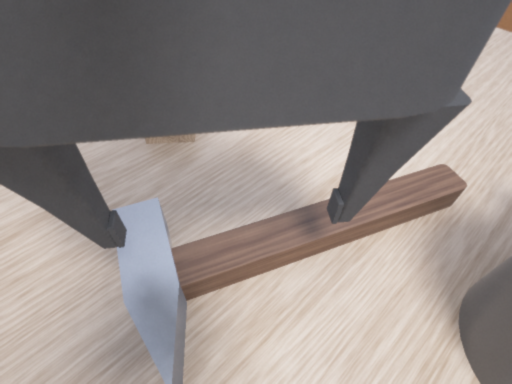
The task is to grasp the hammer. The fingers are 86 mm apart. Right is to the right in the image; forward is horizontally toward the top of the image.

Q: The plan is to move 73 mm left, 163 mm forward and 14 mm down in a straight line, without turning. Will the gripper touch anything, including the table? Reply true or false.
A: false
